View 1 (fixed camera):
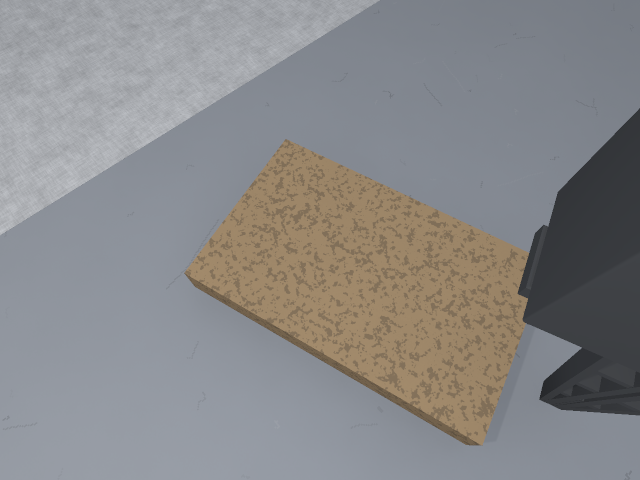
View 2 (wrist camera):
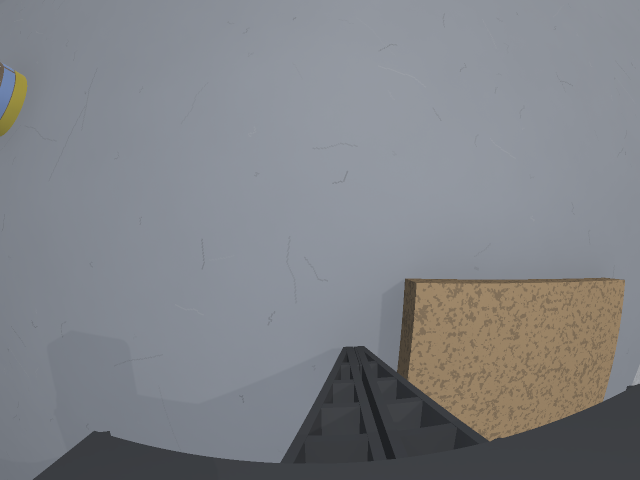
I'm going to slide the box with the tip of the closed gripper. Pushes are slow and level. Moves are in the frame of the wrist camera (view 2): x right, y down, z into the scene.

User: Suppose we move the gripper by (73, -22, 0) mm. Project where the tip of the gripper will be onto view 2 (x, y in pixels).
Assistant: (490, 305)

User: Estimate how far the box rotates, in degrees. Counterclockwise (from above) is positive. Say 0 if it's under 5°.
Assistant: -19

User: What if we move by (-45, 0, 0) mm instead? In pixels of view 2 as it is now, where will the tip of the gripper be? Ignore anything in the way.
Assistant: (261, 354)

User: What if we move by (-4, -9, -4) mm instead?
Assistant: (347, 340)
